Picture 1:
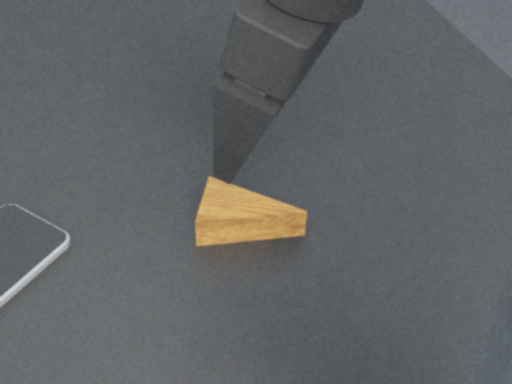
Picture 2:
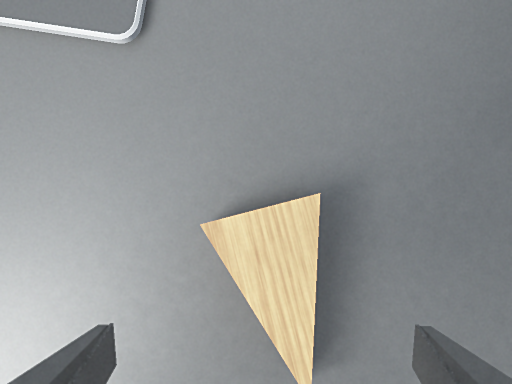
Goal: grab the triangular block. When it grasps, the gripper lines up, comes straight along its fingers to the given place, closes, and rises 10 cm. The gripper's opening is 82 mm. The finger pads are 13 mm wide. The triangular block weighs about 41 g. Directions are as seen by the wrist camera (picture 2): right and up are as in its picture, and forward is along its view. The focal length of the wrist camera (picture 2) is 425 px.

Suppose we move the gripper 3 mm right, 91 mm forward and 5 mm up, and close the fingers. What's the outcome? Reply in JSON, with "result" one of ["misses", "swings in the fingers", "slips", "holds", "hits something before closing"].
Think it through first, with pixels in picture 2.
Open fingertips: [183, 266] and [350, 266]
Their height above the table: 7 mm
Way in: clear.
The fingers overlap it by 24 mm from their tips.
Width at the pads: 42 mm
Once gripped, the pads press on it about 20° from head-on.
Weight: about 41 g
Center of mass: [275, 268]
The pads can hold that.
Answer: {"result": "holds"}
